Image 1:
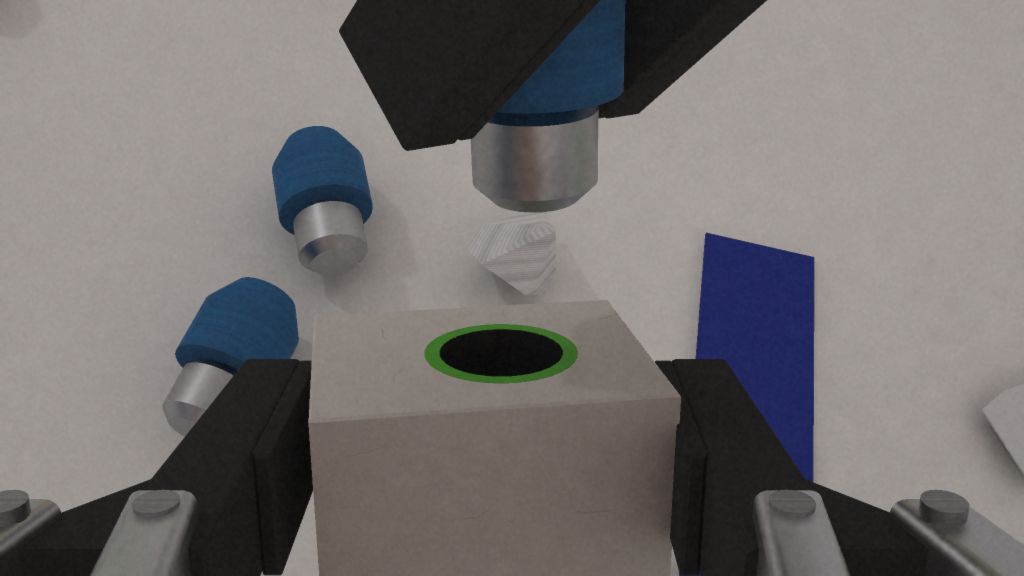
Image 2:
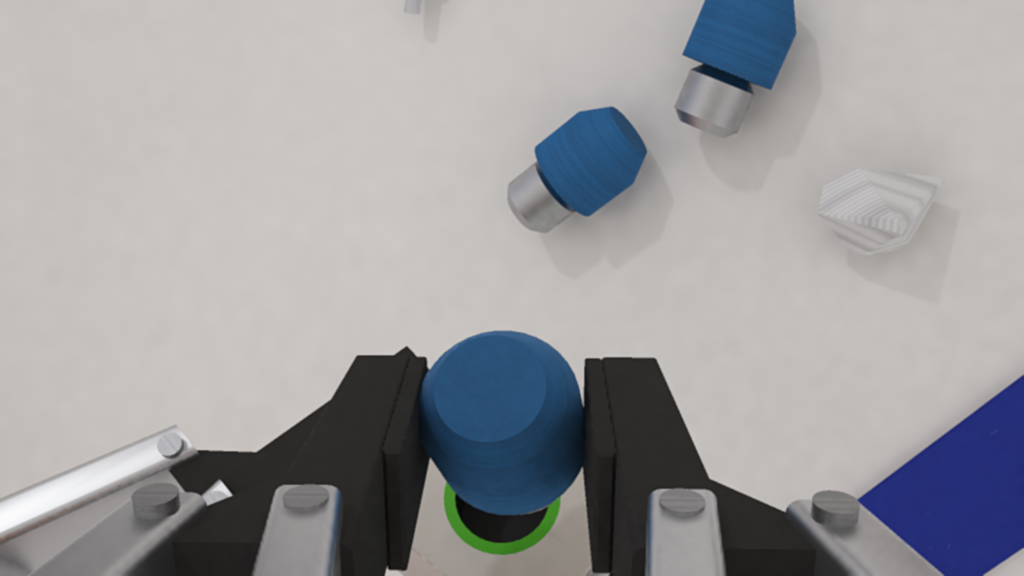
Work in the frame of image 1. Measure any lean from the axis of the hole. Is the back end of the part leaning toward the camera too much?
Yes
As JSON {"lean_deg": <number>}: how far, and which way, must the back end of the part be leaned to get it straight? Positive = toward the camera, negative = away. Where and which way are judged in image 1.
{"lean_deg": -6.1}
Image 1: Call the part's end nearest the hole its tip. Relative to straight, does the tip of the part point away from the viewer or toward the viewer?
away
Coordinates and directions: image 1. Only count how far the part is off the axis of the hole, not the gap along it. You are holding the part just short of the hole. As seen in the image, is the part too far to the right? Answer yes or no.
Yes
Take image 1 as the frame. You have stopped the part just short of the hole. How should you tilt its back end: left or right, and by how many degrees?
Right, 1.6°
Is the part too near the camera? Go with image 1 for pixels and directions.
No
